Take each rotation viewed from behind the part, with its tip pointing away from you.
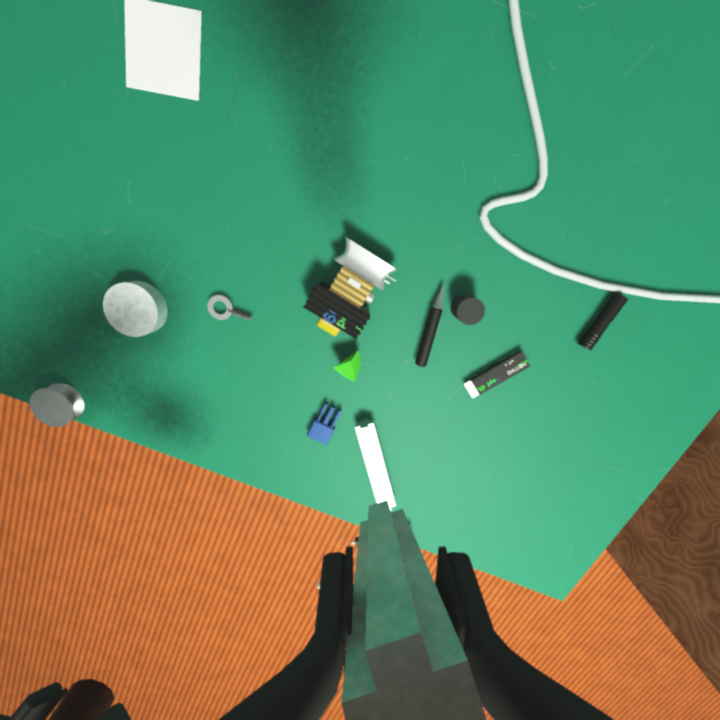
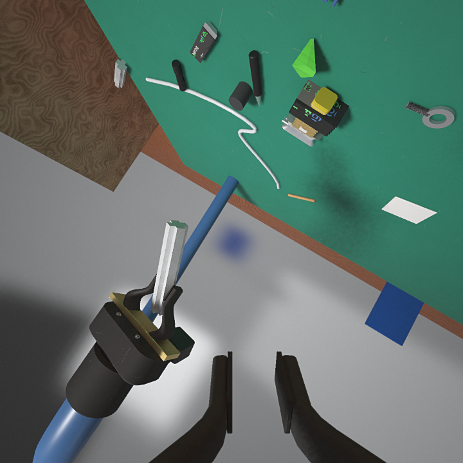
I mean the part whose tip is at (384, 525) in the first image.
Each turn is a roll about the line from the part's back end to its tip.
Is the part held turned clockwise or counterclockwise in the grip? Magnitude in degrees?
counterclockwise, 17.1 deg

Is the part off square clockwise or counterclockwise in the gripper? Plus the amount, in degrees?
counterclockwise, 17.1 deg
